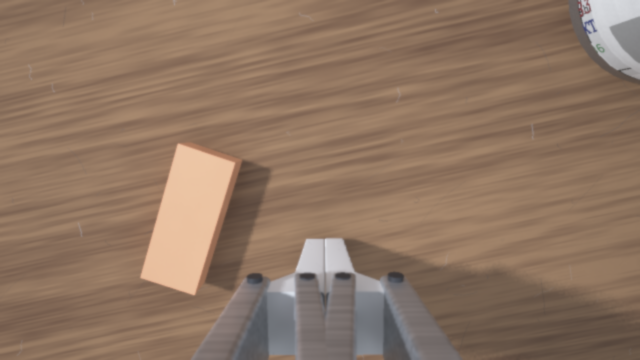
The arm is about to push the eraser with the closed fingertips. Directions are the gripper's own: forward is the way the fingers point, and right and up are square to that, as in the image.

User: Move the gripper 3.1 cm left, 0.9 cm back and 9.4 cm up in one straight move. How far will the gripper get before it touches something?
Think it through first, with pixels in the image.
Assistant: Path of the gripper's tip: [324, 261] to [234, 15]
Height above the table: 0.6 cm to 1.4 cm
Nothing is in the way.
Answer: All the way
